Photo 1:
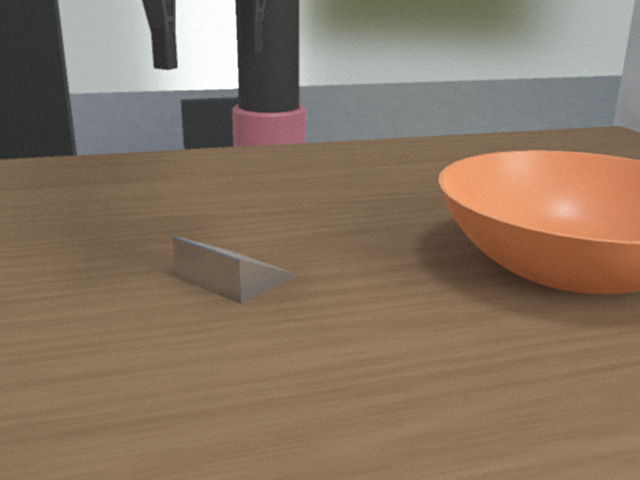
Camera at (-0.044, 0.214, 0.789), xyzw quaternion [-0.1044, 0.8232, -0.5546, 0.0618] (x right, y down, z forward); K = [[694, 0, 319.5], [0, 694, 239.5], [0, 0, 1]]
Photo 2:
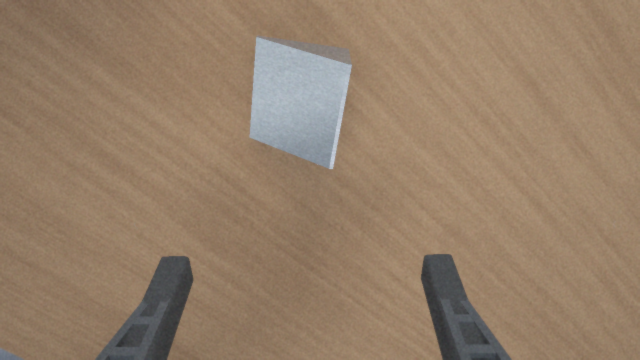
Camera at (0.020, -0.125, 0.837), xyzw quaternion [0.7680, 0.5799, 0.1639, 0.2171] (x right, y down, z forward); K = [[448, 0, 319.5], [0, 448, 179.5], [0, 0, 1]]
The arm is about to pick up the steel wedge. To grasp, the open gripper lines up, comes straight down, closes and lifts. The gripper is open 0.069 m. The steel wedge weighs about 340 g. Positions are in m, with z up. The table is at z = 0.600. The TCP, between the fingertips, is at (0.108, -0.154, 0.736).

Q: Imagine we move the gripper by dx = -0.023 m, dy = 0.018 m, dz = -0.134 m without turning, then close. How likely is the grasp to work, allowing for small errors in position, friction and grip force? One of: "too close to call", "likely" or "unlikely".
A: unlikely

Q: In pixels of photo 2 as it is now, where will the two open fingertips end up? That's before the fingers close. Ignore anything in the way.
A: (267, 52) and (399, 50)

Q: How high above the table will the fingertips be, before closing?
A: 0.002 m
